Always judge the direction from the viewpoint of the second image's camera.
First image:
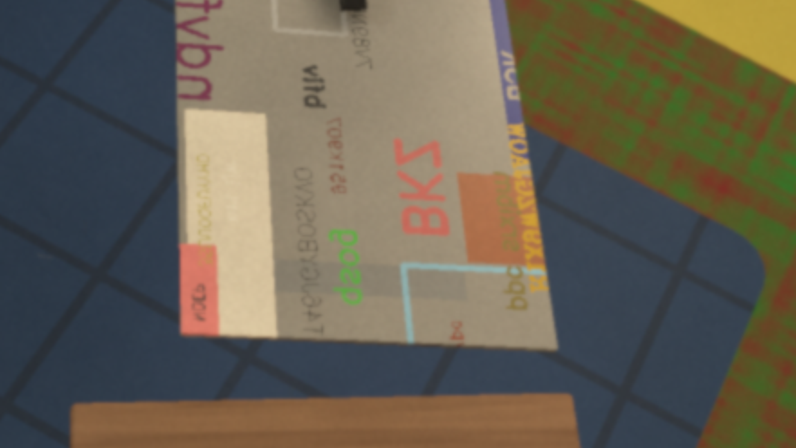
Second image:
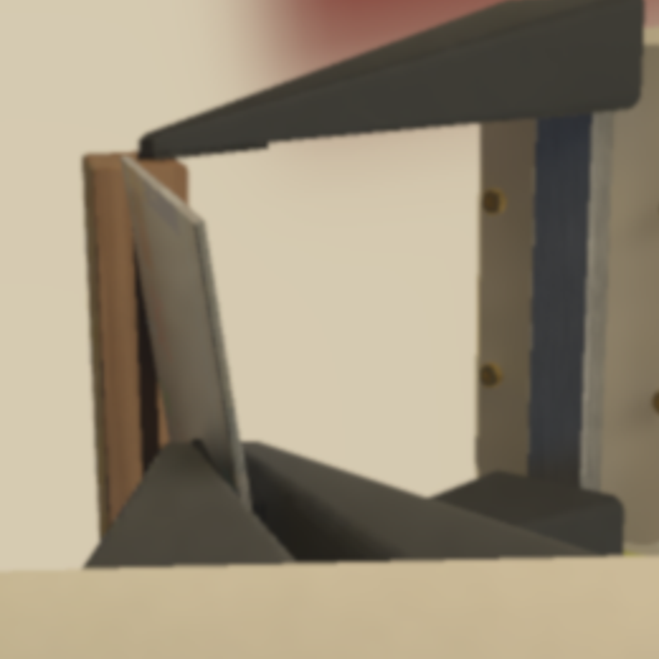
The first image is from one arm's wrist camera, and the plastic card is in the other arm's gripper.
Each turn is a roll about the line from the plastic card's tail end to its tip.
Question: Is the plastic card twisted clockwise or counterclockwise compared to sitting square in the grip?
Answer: counterclockwise
